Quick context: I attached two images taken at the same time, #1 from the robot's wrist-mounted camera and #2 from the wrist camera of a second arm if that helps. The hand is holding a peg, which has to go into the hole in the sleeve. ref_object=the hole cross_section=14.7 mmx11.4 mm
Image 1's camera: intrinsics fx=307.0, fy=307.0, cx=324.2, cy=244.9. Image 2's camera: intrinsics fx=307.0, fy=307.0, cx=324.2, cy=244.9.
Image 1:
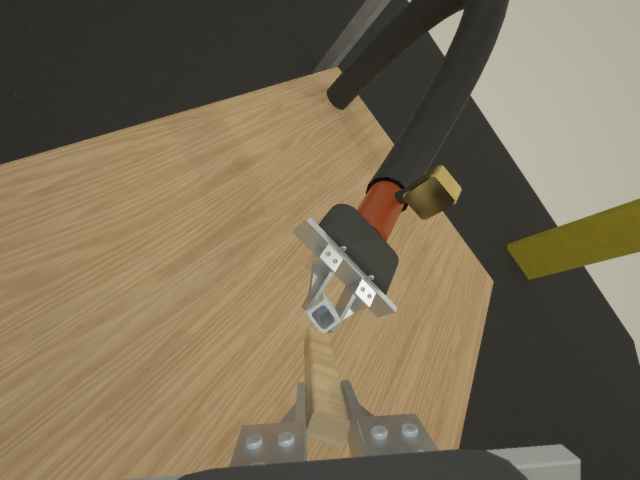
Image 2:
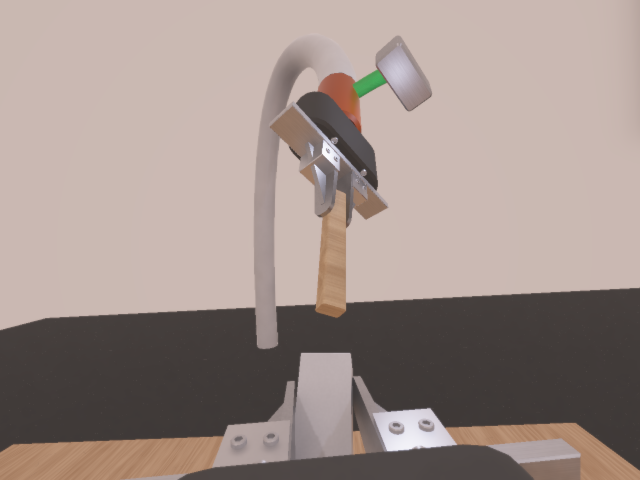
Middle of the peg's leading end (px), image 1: (316, 338)
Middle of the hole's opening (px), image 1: (323, 317)
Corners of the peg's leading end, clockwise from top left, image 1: (308, 327), (329, 334), (323, 349), (303, 342)
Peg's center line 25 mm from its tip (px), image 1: (318, 354)
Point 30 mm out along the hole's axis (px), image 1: (326, 331)
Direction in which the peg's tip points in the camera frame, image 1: [-0.07, -0.03, 1.00]
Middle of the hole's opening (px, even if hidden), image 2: (327, 360)
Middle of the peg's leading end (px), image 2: (330, 310)
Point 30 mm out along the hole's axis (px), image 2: (330, 296)
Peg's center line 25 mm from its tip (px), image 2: (332, 268)
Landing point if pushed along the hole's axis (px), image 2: (328, 367)
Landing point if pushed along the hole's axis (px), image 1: (314, 325)
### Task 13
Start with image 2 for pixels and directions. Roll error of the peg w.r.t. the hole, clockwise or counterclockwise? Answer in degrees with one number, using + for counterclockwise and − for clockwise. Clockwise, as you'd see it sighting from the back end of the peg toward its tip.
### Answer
33
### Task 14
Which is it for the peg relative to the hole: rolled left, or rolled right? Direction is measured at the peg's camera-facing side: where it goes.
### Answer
Right
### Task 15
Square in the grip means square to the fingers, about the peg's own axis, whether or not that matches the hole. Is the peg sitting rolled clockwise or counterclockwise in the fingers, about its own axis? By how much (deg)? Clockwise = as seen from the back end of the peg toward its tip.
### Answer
Clockwise, 22°
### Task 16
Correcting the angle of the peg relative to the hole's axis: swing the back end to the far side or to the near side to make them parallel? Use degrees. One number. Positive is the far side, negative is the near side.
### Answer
0
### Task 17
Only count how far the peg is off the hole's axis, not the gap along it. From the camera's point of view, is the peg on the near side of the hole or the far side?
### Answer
The far side.
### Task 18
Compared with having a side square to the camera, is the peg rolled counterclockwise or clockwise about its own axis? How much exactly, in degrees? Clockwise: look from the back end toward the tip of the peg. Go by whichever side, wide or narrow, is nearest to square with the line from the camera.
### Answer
Counterclockwise, 26°
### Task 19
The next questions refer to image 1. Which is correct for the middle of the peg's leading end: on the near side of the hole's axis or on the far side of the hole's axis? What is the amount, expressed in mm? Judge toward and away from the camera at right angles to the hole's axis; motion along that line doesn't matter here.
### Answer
Far side, 4.0 mm
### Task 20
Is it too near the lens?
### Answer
No
